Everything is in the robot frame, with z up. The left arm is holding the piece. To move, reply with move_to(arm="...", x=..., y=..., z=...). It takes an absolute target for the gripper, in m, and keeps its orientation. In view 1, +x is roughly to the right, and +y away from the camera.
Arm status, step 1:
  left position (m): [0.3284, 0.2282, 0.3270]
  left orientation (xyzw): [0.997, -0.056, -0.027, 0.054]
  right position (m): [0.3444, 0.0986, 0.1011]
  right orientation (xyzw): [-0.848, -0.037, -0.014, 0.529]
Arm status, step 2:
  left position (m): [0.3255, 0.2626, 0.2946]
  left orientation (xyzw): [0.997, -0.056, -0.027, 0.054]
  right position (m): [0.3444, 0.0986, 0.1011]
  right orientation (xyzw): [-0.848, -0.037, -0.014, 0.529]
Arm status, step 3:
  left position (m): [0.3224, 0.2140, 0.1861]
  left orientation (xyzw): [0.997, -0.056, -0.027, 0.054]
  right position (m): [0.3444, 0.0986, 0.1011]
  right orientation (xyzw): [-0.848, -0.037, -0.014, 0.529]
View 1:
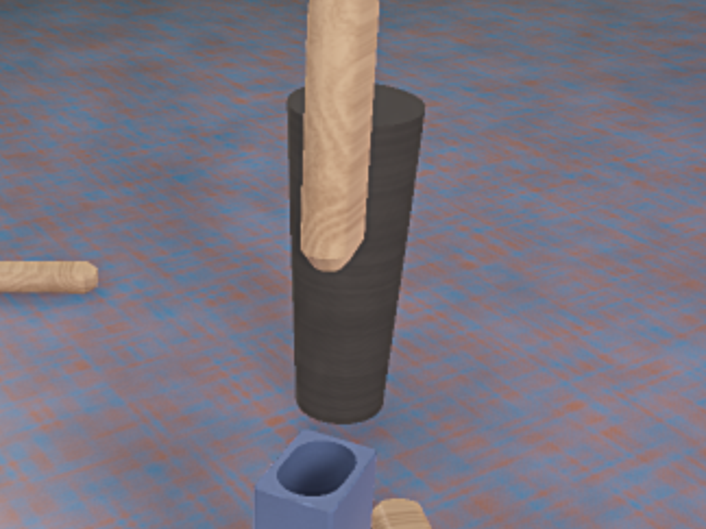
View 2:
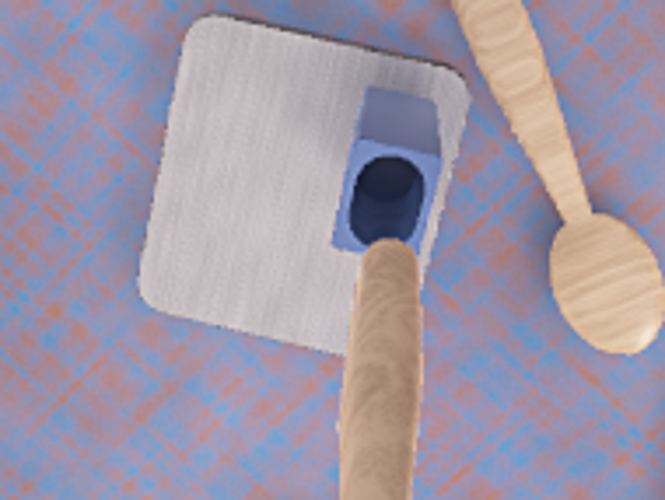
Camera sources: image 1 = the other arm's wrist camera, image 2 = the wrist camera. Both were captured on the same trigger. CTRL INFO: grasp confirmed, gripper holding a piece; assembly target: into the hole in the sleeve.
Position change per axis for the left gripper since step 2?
[-0.0031, -0.0486, -0.1085]
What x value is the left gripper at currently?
0.3224
